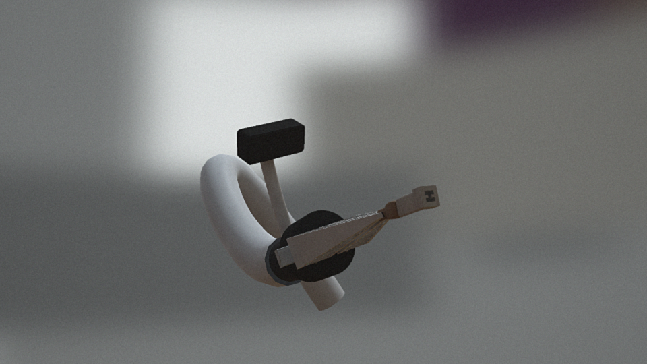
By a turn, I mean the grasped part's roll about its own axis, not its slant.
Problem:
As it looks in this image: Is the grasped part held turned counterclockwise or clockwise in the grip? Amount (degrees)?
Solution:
11° clockwise
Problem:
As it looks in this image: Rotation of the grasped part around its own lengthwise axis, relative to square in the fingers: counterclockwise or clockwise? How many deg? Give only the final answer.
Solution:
11° clockwise
